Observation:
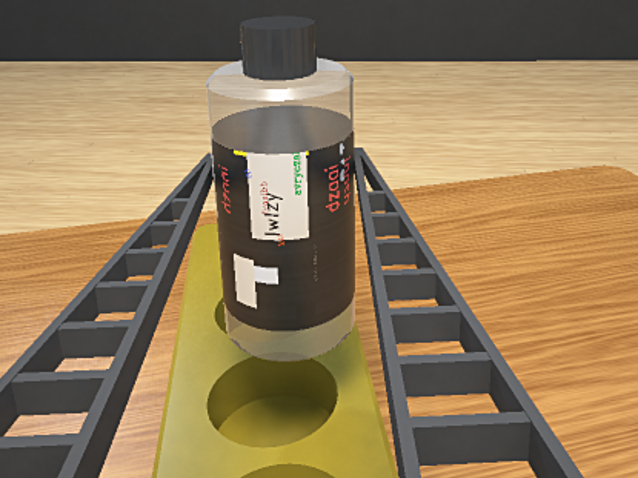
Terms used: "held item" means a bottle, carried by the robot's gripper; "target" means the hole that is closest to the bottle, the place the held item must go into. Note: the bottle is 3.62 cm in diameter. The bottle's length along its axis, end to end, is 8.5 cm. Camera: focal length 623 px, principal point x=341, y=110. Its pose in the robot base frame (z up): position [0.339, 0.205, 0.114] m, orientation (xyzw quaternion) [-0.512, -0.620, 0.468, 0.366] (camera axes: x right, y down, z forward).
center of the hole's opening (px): x=273, y=395
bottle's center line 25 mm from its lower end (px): x=287, y=244
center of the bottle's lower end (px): x=291, y=322

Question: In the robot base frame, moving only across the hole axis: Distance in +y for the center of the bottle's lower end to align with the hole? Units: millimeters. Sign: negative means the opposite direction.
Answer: -5.0

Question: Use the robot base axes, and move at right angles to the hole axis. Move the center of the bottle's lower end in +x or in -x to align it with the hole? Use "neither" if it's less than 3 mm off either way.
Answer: +x

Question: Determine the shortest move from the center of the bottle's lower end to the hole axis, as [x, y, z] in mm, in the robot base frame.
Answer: [5.1, -5.0, 0.0]
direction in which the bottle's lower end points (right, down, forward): [0.01, 0.95, 0.31]

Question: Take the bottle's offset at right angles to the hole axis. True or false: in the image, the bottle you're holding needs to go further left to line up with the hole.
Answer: True

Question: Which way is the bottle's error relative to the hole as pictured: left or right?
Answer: Right
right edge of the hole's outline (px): x=337, y=387

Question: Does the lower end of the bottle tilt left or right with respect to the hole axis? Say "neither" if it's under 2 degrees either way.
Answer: neither
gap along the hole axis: 21.3 mm

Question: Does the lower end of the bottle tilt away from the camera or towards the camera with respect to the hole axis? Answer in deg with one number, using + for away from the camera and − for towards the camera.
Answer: +1
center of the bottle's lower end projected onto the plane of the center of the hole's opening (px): x=294, y=384

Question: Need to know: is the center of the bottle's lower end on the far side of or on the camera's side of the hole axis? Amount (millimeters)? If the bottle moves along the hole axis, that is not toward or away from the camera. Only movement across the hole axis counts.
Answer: 3.1 mm to the far side

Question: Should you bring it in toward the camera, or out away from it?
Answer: In toward the camera
